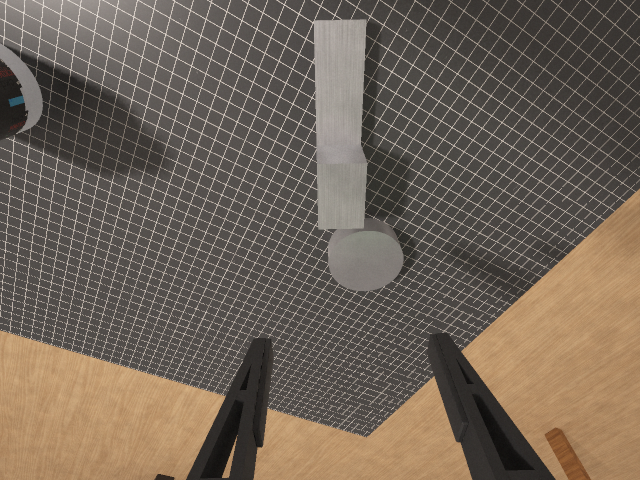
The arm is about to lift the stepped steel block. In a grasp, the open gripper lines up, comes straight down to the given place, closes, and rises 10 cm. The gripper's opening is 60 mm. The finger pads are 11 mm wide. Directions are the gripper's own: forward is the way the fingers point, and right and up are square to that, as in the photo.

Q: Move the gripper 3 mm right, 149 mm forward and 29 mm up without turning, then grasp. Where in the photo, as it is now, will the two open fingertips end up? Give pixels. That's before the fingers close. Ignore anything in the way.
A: (294, 149) and (380, 147)

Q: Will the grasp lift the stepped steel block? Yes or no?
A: Yes
